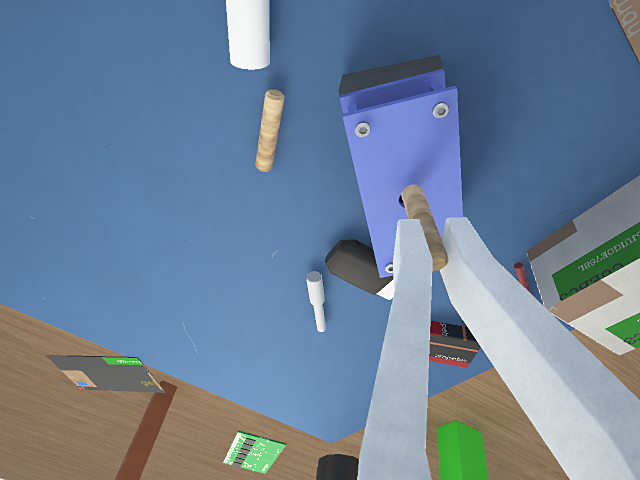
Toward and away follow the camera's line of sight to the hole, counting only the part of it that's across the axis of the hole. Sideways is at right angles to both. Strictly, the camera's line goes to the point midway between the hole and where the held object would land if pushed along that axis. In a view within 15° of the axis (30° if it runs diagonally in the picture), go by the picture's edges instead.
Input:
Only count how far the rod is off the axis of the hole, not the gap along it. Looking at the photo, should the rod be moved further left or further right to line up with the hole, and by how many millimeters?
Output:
Further left, 1.6 mm
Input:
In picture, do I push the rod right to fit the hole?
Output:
No
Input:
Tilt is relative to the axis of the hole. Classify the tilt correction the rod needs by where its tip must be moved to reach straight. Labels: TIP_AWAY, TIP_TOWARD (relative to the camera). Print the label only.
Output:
TIP_AWAY
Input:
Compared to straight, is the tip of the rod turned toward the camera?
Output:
Yes
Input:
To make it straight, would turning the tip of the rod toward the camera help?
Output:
No
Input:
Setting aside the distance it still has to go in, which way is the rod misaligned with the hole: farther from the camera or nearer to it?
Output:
Nearer
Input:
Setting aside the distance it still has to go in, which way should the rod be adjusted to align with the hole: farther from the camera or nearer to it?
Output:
Farther
